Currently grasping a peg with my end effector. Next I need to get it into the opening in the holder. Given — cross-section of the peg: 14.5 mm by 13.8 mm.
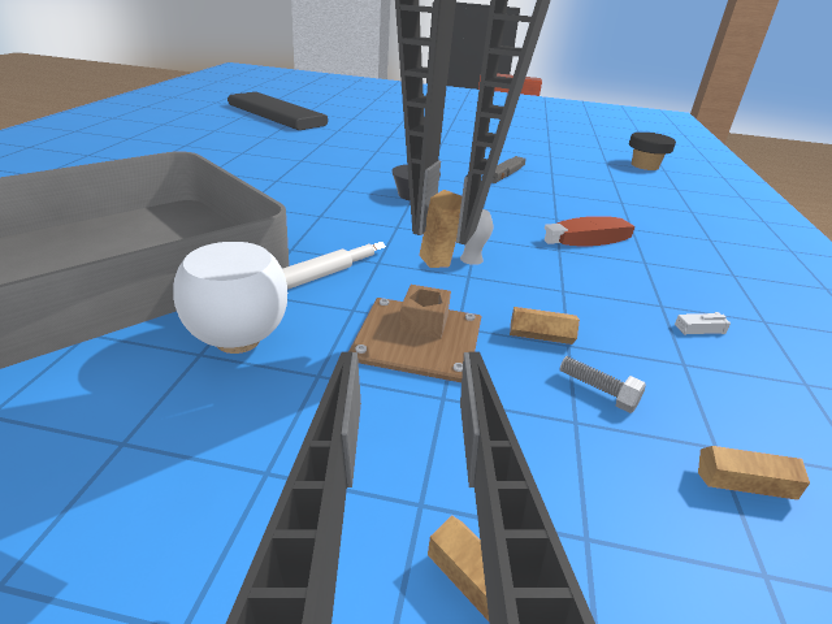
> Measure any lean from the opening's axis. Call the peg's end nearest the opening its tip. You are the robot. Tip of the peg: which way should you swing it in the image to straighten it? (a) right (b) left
a
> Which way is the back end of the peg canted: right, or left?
It's canted right.
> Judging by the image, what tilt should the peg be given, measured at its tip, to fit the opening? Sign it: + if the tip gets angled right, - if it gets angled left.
5°
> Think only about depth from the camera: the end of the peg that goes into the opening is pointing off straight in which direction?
Away from the camera
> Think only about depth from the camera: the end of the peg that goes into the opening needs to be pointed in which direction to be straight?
Toward the camera
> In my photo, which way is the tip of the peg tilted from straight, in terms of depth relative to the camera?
Away from the camera
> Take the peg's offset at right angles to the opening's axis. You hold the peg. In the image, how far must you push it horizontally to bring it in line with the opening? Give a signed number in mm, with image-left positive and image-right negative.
+2.3 mm
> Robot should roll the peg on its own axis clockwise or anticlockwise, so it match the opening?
anticlockwise
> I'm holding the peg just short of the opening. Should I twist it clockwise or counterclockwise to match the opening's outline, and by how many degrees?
Counterclockwise, 8 degrees.
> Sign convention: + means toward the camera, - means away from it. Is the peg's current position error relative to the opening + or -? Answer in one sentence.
The error is +.
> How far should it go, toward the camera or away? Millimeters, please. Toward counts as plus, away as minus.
-4.8 mm
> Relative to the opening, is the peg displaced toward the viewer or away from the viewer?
Toward the viewer
